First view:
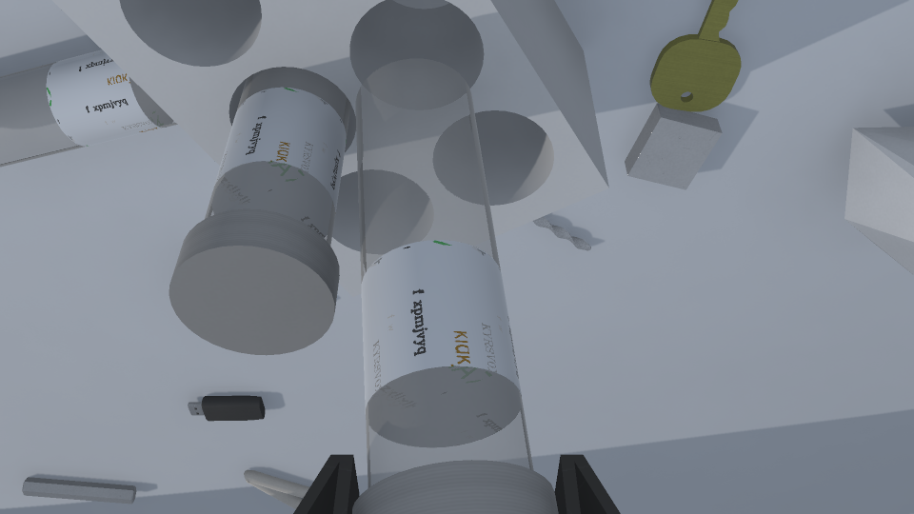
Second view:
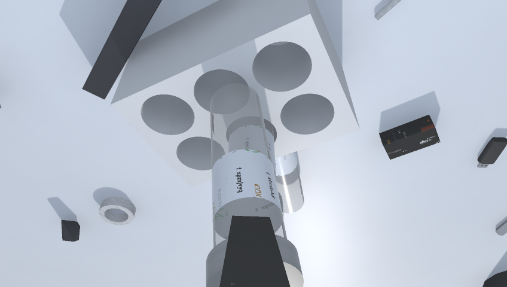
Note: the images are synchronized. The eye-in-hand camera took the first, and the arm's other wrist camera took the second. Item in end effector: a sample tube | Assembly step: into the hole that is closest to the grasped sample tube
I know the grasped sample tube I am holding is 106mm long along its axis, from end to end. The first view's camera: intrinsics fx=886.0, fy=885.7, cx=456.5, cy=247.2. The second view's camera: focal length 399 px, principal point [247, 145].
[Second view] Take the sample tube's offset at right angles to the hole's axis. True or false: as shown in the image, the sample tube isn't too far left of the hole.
True
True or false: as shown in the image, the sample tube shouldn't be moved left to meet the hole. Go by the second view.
False
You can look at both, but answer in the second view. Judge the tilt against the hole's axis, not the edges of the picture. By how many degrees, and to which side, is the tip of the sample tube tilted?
5° to the left
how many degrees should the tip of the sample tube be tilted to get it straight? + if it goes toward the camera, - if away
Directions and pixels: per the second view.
+6°
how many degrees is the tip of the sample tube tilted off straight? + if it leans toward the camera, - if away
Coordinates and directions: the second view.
-6°
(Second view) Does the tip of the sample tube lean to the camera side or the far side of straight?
It leans to the far side, by 6°.
